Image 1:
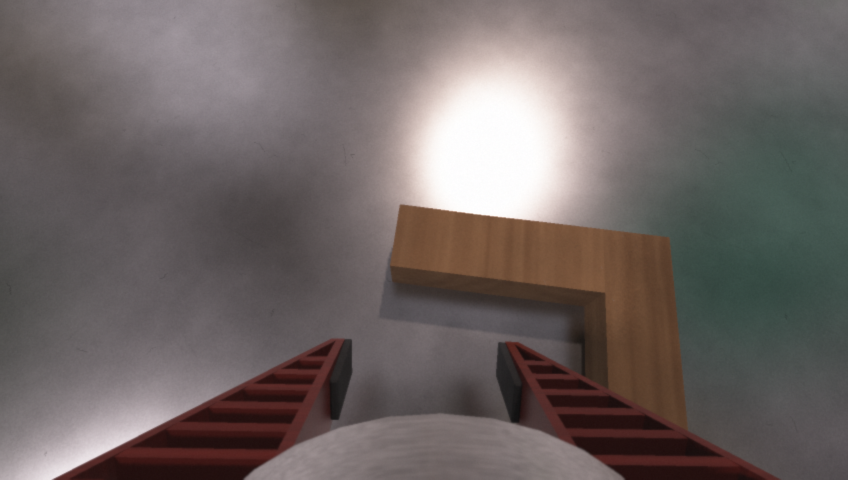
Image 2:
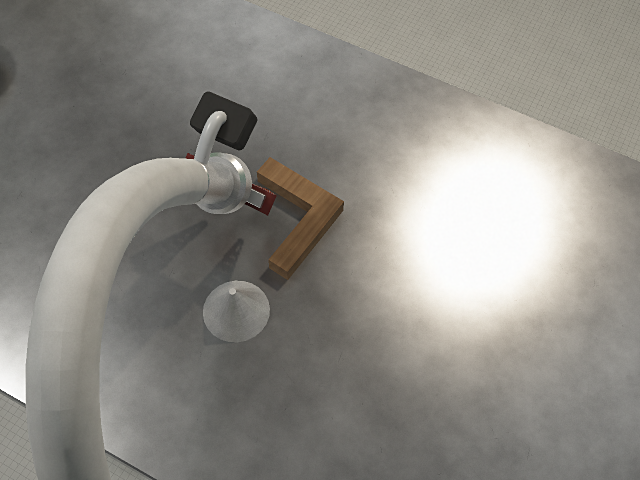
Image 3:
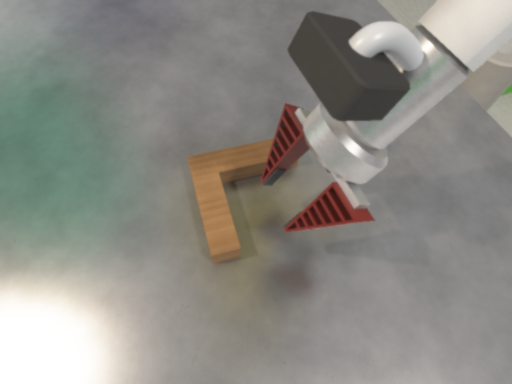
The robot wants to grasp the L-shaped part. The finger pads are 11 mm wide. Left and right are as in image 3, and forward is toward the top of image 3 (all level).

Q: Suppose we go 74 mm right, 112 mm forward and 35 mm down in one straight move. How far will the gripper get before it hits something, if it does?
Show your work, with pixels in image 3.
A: Path of the gripper's tip: (277, 205) to (337, 132)
Height above the table: 55 mm to 20 mm
After 123 mm, a finger hits the solid steel cone at (347, 152).
Answer: About 123 mm
